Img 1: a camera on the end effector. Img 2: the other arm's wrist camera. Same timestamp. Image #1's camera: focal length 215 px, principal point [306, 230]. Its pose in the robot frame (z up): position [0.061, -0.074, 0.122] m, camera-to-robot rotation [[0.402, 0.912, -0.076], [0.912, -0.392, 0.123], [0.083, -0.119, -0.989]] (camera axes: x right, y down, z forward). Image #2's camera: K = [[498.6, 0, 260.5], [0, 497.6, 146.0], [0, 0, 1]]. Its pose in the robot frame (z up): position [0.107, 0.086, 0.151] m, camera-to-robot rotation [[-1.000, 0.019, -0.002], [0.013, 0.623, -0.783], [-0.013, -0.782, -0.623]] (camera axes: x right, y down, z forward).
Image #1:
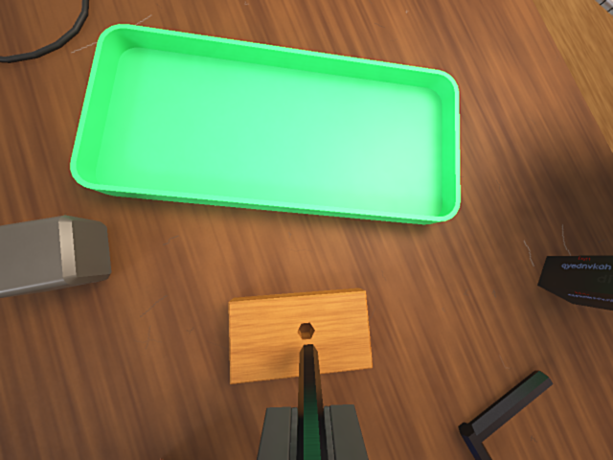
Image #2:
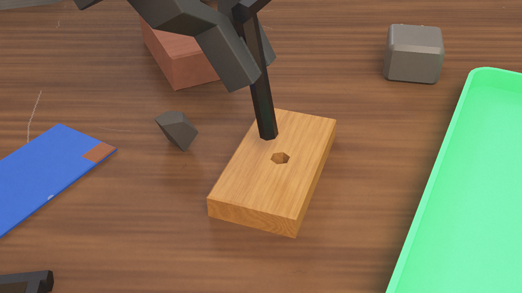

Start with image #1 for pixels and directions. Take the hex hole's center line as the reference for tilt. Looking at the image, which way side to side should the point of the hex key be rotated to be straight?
Left

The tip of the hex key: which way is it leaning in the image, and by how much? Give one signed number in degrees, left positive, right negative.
-7°

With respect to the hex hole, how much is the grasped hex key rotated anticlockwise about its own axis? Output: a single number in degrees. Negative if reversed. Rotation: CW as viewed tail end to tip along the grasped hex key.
-1

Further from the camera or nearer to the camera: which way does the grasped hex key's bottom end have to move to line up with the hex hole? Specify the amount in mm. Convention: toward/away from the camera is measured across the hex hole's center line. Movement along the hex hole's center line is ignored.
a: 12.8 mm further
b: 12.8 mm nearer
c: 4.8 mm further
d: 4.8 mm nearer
d

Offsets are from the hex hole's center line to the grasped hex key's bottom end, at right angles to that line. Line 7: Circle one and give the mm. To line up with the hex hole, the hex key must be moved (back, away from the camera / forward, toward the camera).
Forward, toward the camera, 4.8 mm

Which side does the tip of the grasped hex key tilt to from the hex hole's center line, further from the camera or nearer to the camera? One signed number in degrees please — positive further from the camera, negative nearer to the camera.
-11

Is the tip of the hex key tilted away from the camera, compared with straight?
No
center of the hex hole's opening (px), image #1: [306, 331]
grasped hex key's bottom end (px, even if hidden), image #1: [308, 351]
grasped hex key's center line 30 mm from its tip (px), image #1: [310, 415]
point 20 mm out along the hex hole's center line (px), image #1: [310, 348]
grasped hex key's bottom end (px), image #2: [269, 136]
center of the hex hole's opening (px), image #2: [280, 158]
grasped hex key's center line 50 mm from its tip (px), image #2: [247, 22]
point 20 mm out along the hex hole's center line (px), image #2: [280, 120]
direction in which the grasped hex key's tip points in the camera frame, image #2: [0.17, 0.85, 0.49]
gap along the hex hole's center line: 10.5 mm
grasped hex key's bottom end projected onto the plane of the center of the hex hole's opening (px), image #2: [269, 155]
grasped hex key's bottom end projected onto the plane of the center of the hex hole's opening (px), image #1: [306, 341]

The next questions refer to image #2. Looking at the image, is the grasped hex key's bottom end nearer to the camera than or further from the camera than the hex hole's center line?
further

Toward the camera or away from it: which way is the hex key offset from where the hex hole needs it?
Away
